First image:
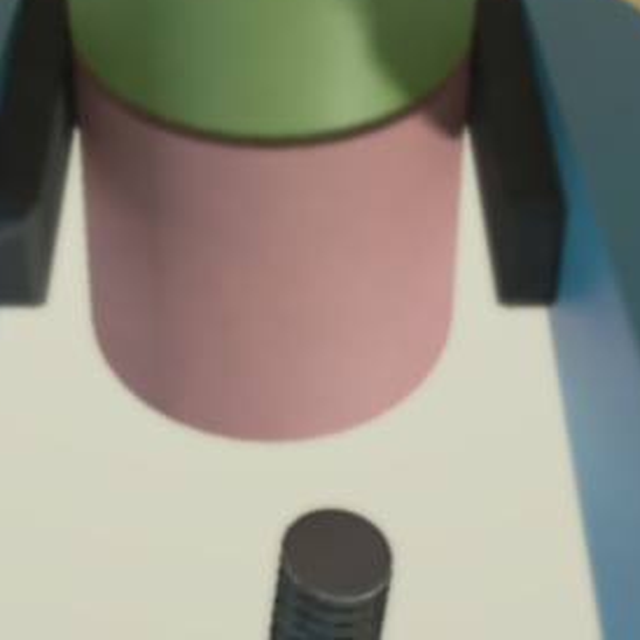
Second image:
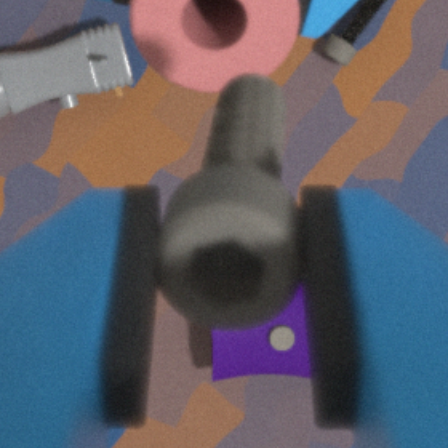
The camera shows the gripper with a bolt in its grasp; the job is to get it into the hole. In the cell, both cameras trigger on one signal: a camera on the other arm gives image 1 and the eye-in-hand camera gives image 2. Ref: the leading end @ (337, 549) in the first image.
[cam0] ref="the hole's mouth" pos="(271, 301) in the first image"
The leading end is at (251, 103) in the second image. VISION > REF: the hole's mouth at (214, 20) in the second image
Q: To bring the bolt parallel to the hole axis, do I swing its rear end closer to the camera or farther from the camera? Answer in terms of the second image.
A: Farther
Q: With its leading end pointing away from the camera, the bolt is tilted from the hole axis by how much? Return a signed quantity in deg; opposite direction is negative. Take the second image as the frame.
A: 6.6
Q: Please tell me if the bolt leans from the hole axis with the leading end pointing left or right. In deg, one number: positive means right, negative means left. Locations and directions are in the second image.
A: 4.6
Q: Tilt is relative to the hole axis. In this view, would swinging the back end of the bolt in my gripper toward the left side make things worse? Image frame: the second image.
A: Yes
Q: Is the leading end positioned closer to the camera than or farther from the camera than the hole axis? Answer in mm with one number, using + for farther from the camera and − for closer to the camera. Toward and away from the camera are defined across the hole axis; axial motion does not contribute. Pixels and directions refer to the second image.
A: 0.2
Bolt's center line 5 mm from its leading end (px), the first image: (326, 622)
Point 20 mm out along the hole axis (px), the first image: (271, 590)
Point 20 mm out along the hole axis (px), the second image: (211, 124)
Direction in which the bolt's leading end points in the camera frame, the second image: [0.11, -0.38, 0.92]
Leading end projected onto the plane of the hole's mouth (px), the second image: (248, 22)
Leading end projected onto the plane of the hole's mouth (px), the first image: (344, 309)
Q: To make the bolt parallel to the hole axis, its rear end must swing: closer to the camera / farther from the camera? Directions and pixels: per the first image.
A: Farther
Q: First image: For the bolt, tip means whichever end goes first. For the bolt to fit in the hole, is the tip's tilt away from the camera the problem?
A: Yes
